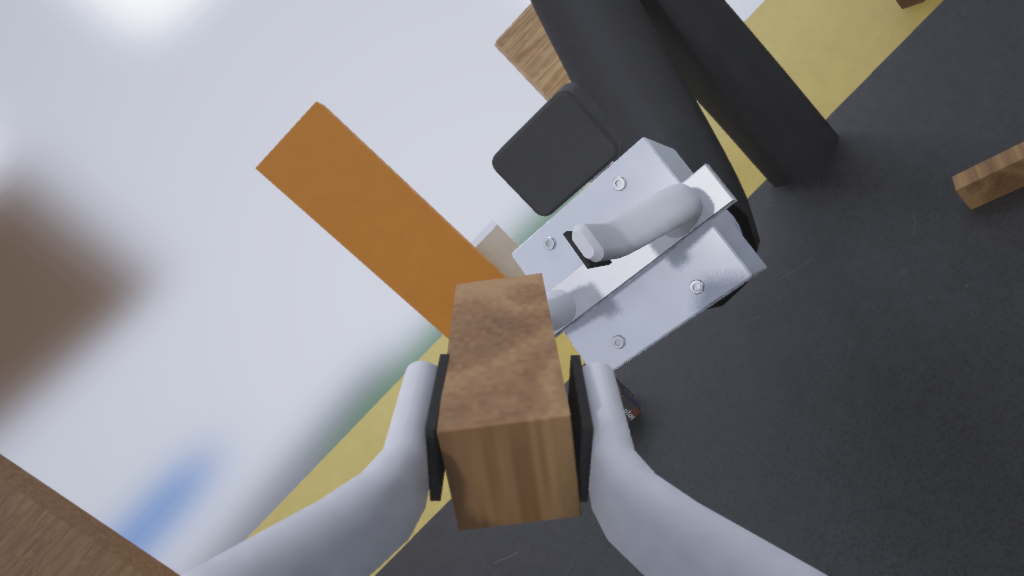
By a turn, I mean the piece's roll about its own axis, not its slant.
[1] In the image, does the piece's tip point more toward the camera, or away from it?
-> away
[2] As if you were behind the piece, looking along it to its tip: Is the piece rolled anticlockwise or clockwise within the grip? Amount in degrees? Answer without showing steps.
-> 8° anticlockwise
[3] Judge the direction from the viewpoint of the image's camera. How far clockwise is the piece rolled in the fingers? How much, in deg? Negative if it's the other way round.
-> -8
